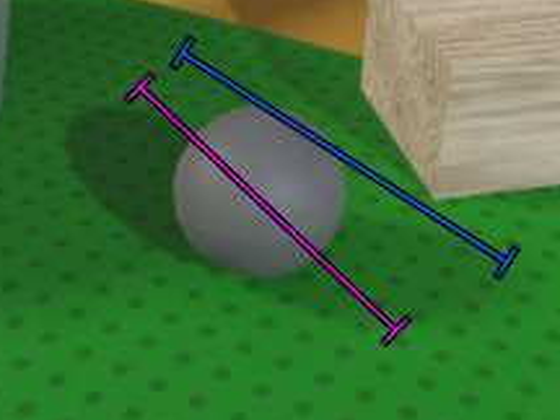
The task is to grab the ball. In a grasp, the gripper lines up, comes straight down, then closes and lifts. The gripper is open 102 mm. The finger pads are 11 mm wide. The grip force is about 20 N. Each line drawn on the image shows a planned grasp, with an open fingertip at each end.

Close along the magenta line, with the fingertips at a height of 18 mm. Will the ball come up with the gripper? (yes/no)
yes
